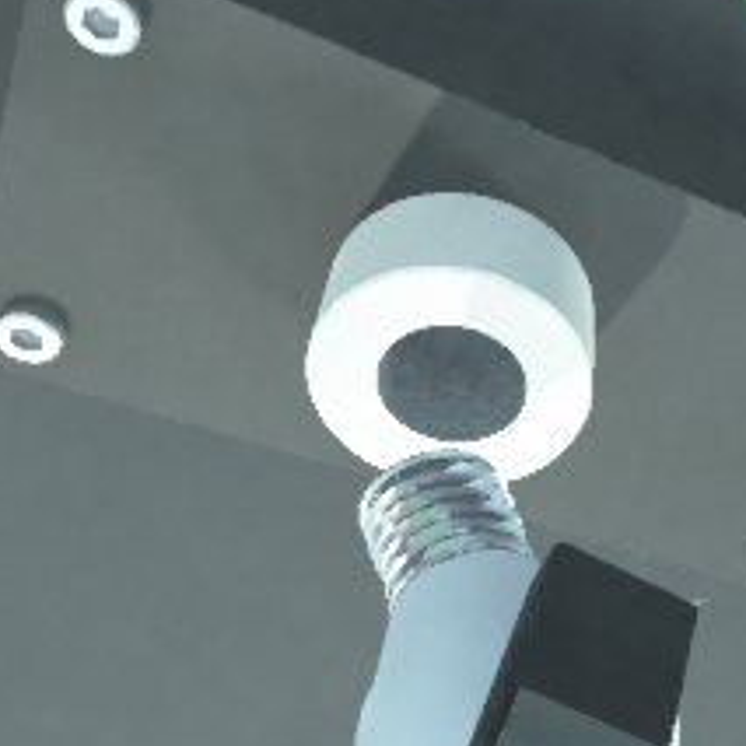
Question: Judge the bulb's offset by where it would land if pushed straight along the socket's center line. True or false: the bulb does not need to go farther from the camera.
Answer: True
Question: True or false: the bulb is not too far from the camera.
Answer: False
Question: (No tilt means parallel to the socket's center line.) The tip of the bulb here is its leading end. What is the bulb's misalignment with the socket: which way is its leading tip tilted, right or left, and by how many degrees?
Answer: Left, 20 degrees
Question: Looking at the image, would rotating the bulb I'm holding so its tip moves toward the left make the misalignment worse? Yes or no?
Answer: Yes
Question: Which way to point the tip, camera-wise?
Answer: Away from the camera.
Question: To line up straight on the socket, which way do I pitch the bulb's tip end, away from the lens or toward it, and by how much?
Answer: Away from the lens, 4°
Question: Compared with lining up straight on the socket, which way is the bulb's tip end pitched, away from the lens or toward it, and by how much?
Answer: Toward the lens, 4°
